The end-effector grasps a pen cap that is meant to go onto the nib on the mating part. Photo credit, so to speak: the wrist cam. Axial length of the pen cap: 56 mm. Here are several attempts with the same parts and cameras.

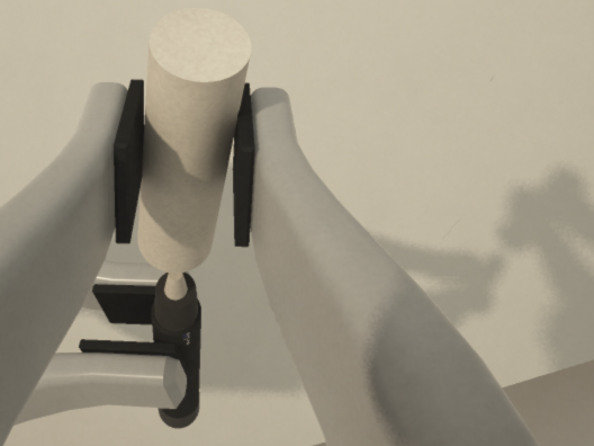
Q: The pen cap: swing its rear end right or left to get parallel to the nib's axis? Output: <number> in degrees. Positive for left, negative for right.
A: +4
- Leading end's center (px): (175,239)
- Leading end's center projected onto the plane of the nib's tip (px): (175,266)

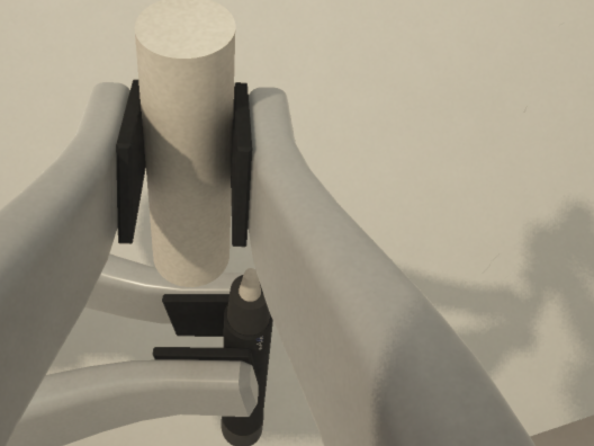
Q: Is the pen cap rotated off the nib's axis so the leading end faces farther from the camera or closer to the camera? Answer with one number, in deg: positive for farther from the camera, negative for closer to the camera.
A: -3
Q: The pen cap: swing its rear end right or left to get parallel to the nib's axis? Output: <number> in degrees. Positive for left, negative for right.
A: 0
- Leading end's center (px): (191,254)
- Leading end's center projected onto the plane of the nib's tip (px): (192,294)

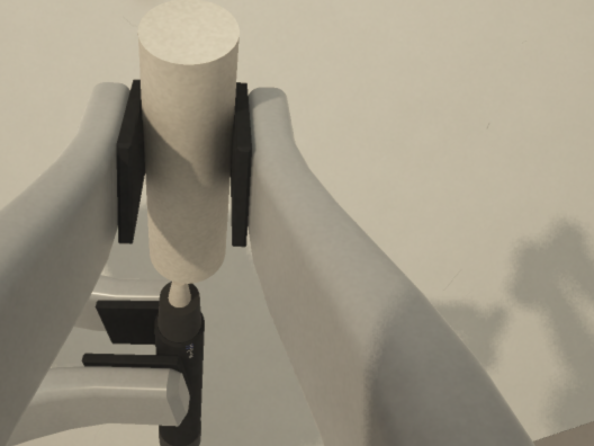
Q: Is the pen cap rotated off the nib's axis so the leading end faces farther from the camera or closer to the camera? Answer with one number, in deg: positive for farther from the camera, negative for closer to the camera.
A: 0
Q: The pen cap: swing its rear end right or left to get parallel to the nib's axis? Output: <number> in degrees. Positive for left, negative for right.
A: 0
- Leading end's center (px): (187,250)
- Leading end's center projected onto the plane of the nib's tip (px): (187,290)

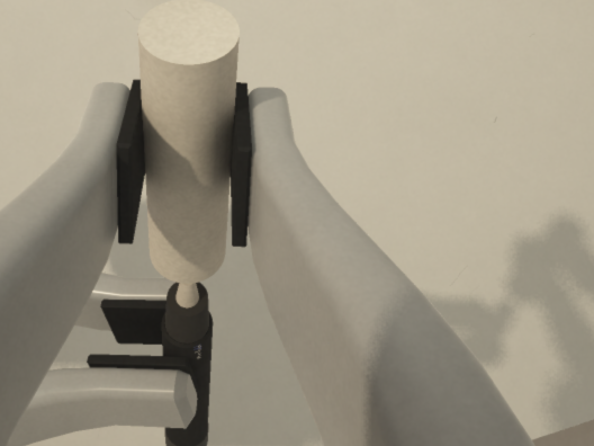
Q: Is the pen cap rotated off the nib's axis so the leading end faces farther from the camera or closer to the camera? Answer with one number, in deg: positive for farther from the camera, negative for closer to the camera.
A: 0
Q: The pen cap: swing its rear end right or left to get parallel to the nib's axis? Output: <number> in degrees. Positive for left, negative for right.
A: 0
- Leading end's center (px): (187,250)
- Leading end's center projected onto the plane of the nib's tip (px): (187,279)

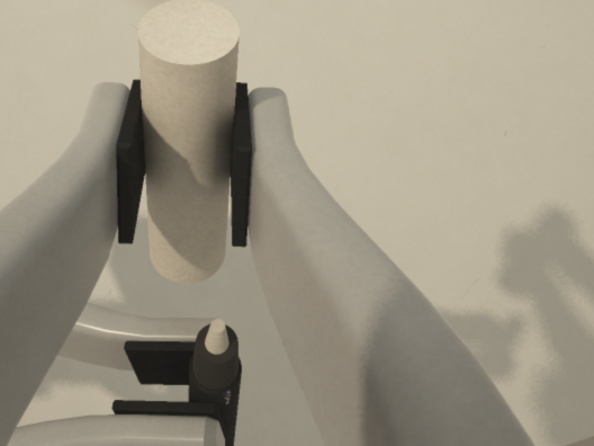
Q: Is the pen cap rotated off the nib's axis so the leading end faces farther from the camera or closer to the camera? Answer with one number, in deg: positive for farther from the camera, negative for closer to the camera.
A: 0
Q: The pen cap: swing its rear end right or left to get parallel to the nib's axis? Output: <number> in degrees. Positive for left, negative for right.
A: 0
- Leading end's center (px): (187,250)
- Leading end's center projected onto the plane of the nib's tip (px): (187,284)

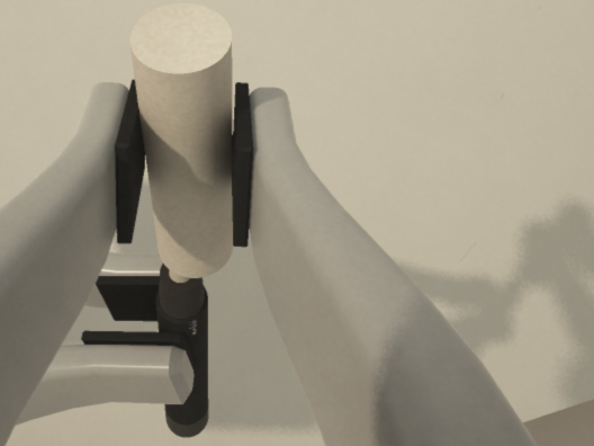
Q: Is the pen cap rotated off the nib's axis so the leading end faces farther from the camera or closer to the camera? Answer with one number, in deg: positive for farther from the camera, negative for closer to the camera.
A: +1
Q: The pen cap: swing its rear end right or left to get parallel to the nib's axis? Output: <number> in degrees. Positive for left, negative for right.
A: -2
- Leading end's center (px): (195,244)
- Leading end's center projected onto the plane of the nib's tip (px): (196,255)

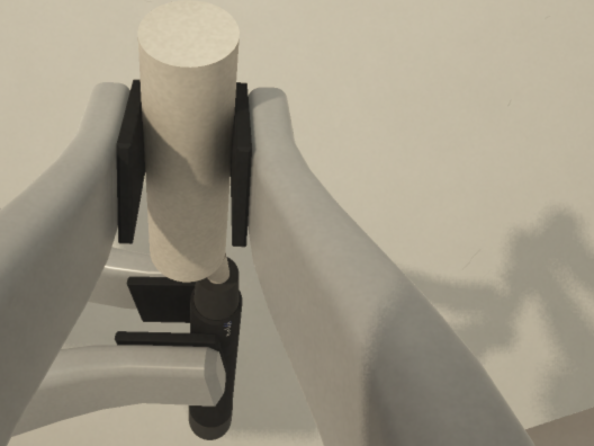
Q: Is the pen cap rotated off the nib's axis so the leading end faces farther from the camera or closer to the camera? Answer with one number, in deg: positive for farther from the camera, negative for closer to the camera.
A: 0
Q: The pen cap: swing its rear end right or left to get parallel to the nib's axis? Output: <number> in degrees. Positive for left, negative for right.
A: 0
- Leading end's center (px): (187,248)
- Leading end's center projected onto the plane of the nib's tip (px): (187,259)

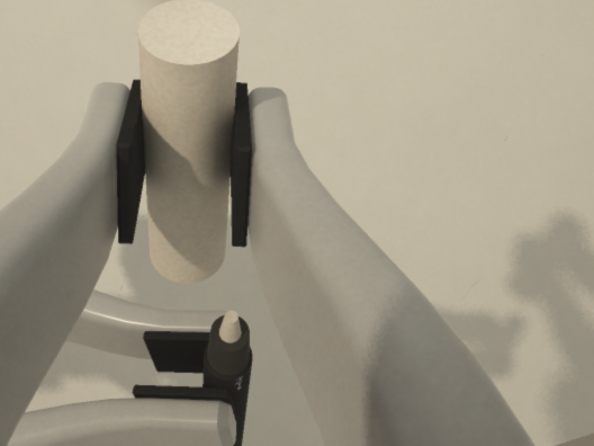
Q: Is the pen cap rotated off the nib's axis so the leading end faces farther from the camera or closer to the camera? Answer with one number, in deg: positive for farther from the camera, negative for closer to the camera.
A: 0
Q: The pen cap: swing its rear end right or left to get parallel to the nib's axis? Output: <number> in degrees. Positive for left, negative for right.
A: 0
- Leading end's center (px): (187,250)
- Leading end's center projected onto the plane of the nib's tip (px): (187,312)
